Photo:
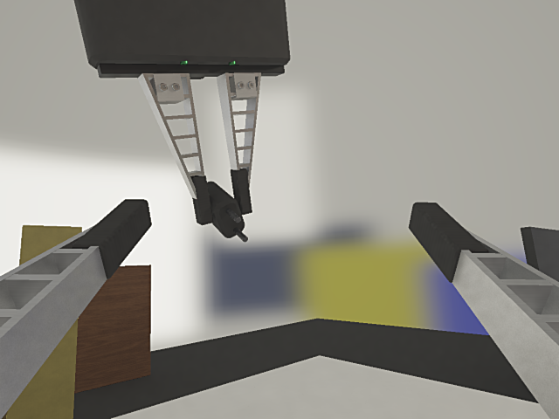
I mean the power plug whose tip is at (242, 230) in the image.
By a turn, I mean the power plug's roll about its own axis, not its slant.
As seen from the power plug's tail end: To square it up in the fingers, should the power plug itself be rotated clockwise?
no
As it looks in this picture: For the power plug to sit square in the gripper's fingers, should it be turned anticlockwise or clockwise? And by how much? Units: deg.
clockwise, 17.8°
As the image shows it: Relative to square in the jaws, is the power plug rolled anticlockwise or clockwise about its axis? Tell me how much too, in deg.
anticlockwise, 17.8°
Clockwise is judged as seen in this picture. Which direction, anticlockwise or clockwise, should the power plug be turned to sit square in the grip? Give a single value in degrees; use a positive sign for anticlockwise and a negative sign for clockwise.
-17.8
